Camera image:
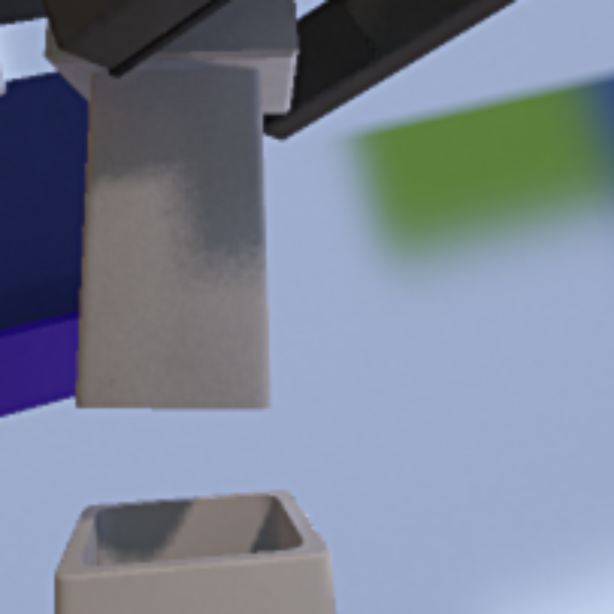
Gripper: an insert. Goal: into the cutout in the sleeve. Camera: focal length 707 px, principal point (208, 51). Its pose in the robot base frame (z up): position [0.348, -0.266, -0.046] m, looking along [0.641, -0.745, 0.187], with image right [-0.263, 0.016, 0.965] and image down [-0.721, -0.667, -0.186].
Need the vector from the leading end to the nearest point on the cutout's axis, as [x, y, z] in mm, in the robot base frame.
[0.1, -0.5, 0.6]

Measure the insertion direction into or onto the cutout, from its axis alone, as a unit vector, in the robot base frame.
[-0.91, -0.37, -0.18]

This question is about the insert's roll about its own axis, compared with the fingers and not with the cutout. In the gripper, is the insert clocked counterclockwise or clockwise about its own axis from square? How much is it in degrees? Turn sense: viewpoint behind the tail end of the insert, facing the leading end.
25 degrees counterclockwise

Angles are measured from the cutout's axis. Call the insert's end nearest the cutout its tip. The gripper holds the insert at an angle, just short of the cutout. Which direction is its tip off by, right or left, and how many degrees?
Left, 3 degrees

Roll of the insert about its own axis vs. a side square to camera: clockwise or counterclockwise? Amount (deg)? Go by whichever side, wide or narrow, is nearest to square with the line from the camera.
6 degrees clockwise

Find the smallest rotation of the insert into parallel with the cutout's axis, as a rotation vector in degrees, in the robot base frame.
[-1, 3, -2]

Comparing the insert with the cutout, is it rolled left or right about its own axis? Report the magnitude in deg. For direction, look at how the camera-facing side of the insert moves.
8 degrees left

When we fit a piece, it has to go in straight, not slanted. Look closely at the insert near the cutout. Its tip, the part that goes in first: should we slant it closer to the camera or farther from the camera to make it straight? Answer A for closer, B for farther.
A

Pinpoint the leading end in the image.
(181, 394)

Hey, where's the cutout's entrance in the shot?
(190, 525)

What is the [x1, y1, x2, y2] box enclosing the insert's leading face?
[71, 382, 271, 409]

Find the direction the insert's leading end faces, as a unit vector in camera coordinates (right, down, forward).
[0.01, 0.95, -0.31]

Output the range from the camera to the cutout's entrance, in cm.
12.6 cm

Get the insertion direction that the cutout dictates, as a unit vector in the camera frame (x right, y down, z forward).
[0.06, 0.94, -0.34]

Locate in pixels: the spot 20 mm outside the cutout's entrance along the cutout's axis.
(184, 377)

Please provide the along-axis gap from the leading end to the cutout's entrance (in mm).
17.7

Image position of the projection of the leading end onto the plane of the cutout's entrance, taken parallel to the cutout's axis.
(187, 526)
